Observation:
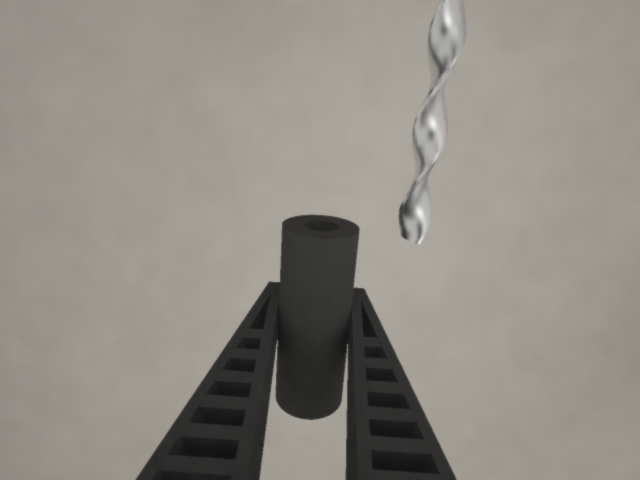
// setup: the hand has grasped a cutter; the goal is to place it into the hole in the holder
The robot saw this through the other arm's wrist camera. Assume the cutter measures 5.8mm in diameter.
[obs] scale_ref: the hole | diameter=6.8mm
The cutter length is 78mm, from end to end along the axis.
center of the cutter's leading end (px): (410, 238)
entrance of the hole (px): (320, 225)
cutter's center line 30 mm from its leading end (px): (442, 60)
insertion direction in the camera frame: [-0.07, 0.94, 0.33]
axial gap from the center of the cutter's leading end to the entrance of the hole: 0.2 mm
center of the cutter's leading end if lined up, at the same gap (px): (321, 224)
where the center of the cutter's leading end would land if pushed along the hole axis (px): (410, 239)
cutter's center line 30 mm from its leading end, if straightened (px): (437, 60)
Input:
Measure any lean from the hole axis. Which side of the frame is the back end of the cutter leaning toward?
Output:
Right
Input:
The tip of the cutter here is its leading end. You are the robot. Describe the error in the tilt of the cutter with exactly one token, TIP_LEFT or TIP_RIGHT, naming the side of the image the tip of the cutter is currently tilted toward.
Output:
TIP_LEFT
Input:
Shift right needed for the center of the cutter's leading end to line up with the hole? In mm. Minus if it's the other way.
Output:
-16.9
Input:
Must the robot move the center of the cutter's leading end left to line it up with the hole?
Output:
yes
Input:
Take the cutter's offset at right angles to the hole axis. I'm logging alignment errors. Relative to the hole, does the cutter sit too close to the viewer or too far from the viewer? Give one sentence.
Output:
It sits too close to the viewer.
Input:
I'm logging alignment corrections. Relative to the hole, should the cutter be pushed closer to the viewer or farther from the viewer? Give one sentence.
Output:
It should be pushed farther from the viewer.
